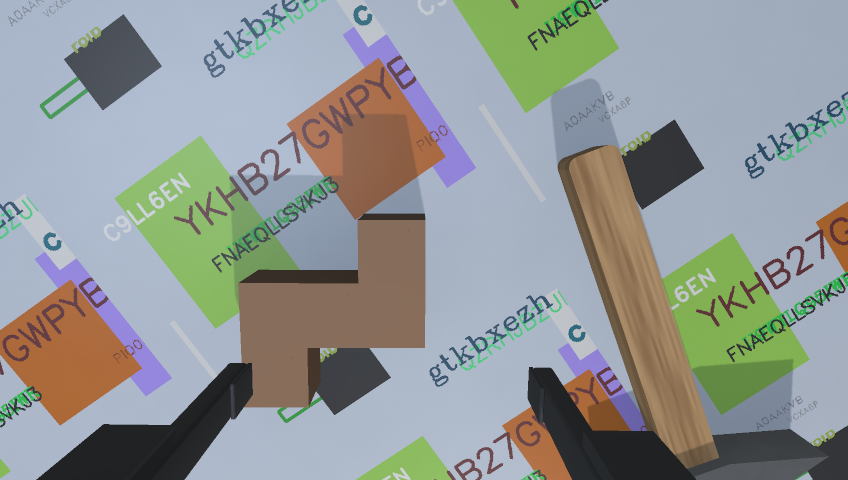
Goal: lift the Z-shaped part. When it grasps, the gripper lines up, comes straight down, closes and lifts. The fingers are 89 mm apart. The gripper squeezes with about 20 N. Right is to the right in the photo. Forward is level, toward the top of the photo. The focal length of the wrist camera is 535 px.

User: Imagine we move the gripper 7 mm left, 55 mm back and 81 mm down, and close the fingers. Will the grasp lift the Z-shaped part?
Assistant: No.
